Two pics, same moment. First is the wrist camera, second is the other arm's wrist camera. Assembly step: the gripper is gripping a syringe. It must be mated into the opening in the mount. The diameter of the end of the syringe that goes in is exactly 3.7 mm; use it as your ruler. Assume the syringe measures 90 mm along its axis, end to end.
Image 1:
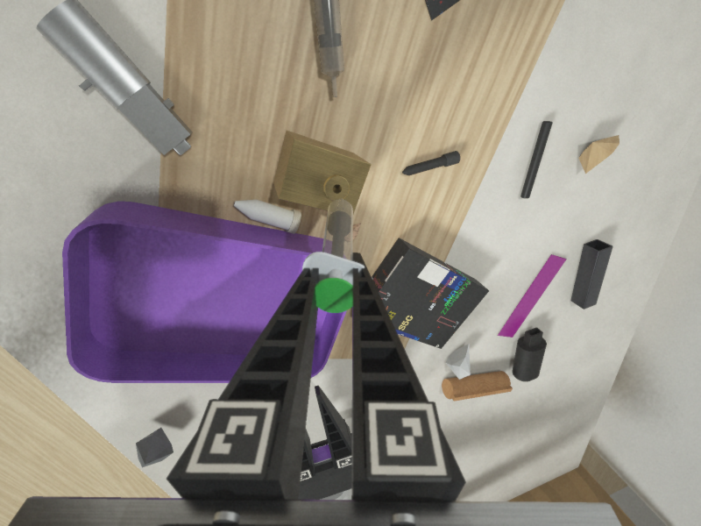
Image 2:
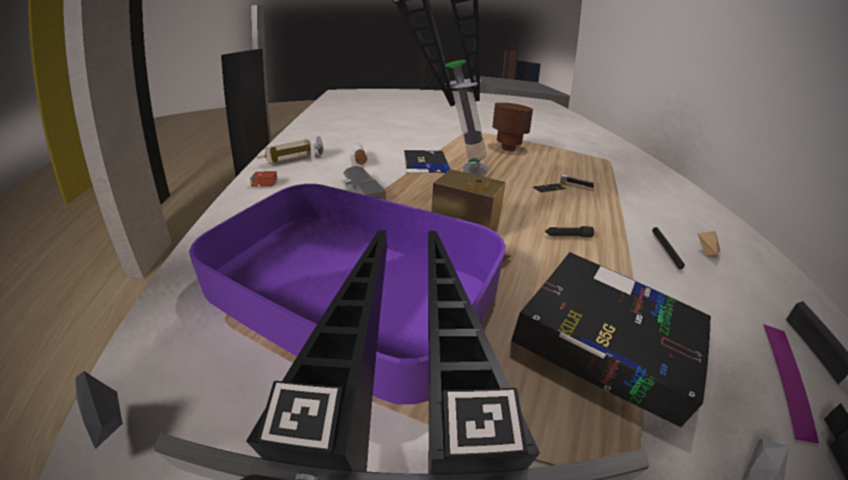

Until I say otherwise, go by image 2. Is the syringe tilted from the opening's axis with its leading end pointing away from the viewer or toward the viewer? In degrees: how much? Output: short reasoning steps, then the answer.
If it were straight, the syringe would be seen about 70° from end-on
It's seen about 63° from end-on
Its back end leans 70 - 63 = 7° toward the viewer, so its leading end points away from the viewer
So: 7 deg away

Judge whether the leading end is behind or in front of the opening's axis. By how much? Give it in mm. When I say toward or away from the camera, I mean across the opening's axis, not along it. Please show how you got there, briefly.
Image 2: leading end at x=480, y=172, opening at x=479, y=181
Image 1: leading end at x=341, y=200, opening at x=337, y=189
Let g be the gap along the axis, d the offset away from image 2's camera, and s the offset to the right in image 2
s ≈ 0.4 mm
In image 2 it looks 7.0 mm out along the axis: 0.93 g + 0.37 d = 7.0
In image 1 it looks 6.7 mm out along the axis: 0.37 g - 0.68 d + 0.64 s = 6.7
Solving: g = 9.3 mm, d = -4.4 mm
So: 4.4 mm in front

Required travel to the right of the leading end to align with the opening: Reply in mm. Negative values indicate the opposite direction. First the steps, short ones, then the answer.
Leading end at x=480, y=172, opening at x=479, y=181
Gap along the axis ≈ 9.3 mm
Pushed straight in, it lands at x=479, y=183
Its miss has a component of 0.5 px to the right
Scale that way ≈ 1.22 px/mm
Offset = 0.5 / 1.22 = 0.4 mm
So: -0.4

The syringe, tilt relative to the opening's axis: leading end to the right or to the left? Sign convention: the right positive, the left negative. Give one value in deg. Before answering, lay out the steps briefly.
Leading end at x=480, y=172
50 mm back along its center line: x=468, y=114
If it were straight, that would be at x=487, y=111
The difference has a component of 18.8 px to the left
At about 1.34 px/mm, that's 18.8 / 1.34 = 14.0 mm
Its back end leans asin(14.0 / 50) = 16° that way, so its leading end points to the right
So: 16
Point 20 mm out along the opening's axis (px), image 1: x=345, y=198
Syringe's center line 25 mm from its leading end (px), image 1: x=339, y=219
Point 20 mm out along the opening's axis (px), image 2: x=481, y=158
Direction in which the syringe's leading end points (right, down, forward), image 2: [0.26, 0.77, 0.58]
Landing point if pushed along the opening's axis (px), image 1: x=337, y=195
